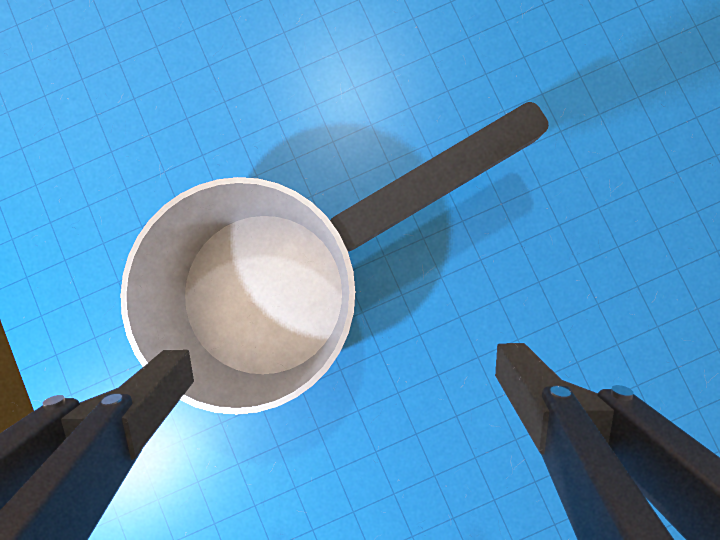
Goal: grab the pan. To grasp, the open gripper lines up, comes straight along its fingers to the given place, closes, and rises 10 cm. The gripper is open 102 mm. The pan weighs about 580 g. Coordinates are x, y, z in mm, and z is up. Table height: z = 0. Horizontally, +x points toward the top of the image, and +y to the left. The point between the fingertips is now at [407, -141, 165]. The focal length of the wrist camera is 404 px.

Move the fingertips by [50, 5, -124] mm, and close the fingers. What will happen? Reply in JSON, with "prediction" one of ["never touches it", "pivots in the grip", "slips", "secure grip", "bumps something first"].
{"prediction": "pivots in the grip"}
